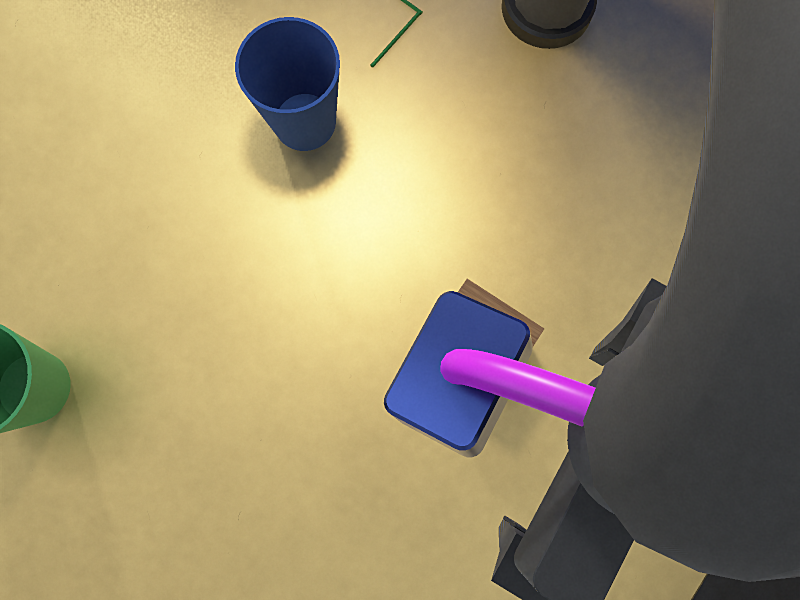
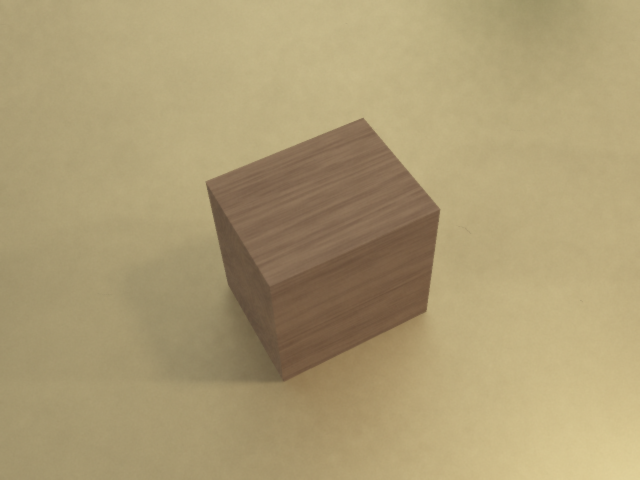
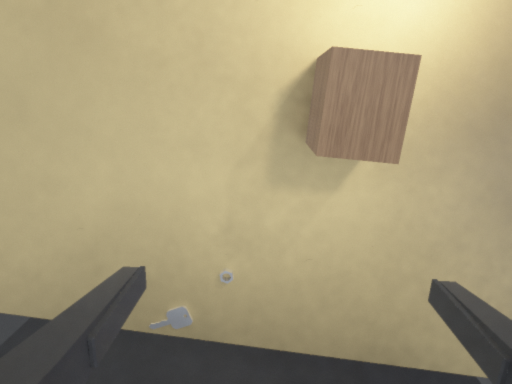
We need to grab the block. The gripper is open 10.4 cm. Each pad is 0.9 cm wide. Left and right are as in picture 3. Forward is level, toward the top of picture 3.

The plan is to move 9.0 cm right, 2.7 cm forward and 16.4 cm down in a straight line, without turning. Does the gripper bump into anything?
Yes
